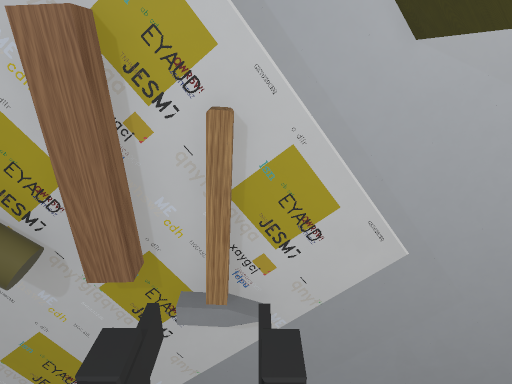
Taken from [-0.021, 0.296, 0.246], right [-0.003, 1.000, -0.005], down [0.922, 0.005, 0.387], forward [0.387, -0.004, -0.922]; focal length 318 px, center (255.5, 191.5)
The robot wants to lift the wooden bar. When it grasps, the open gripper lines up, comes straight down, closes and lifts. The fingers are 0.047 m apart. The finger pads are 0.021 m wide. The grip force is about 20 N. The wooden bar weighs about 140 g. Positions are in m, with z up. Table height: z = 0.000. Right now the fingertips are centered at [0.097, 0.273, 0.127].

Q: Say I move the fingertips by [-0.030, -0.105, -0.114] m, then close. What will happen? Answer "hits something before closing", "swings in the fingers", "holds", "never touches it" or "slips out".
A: holds

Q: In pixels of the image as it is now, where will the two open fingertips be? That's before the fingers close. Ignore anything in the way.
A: [65, 178] and [125, 178]

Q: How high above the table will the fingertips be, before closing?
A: 0.012 m

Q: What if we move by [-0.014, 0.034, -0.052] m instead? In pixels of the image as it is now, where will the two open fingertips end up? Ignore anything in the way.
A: [237, 237] and [312, 237]

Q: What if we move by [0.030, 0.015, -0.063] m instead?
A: [212, 283] and [279, 284]

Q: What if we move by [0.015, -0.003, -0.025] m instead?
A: [171, 305] and [252, 306]
